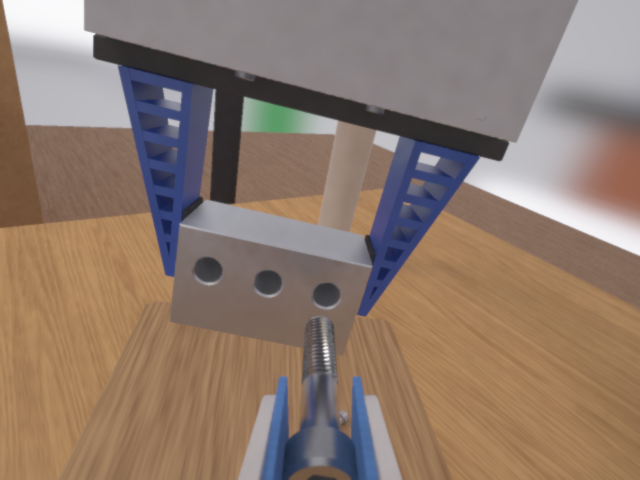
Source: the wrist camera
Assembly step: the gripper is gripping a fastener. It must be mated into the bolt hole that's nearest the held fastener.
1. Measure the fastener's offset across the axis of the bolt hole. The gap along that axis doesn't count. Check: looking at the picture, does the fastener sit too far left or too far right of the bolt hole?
Too far left

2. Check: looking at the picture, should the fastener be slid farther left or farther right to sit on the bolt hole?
Farther right

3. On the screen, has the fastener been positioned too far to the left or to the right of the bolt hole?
It has been positioned too far to the left.

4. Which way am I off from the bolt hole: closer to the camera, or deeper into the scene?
Closer to the camera.

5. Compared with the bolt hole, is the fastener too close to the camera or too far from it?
Too close

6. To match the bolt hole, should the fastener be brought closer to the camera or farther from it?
Farther
